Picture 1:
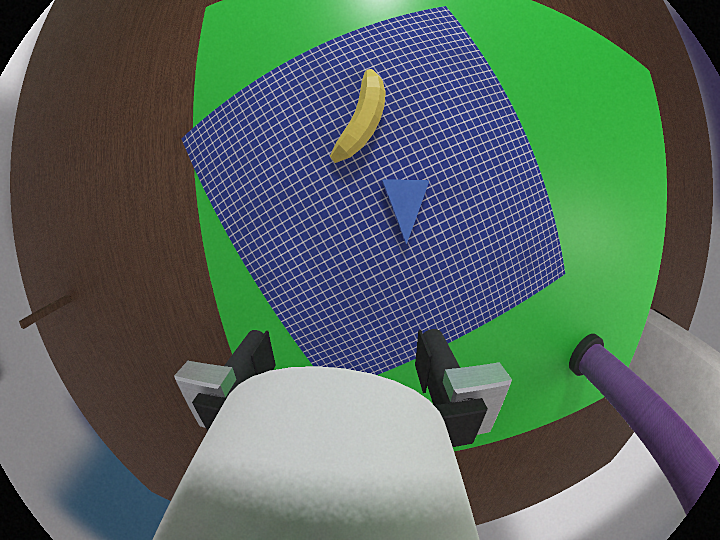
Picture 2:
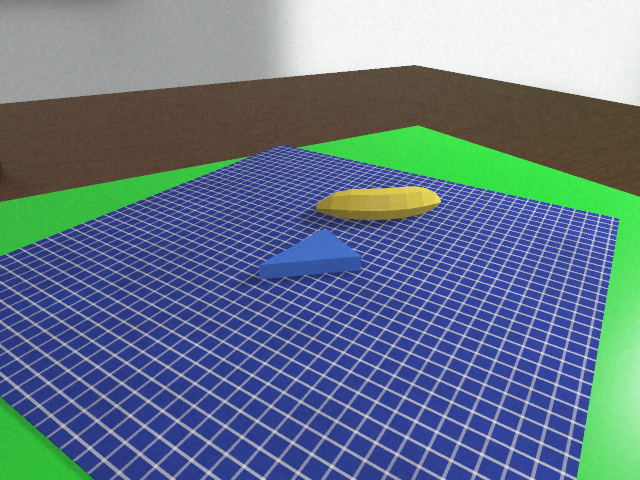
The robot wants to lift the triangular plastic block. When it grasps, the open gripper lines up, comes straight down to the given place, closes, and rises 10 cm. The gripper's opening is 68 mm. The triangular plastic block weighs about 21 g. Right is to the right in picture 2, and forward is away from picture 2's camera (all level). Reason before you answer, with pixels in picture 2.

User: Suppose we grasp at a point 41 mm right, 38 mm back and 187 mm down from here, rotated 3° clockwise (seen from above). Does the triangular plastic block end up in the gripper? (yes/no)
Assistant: Open fingertips: [245, 245] and [277, 289]
Their height above the table: 7 mm
Way in: clear.
The fingers overlap it by 5 mm from their tips.
Width at the pads: 8 mm
Once gripped, the pads press on it about 20° from head-on.
Weight: about 21 g
Center of mass: [316, 255], 41 mm horizontally from the middle of where it's gripped
The pads can hold that.
Answer: yes
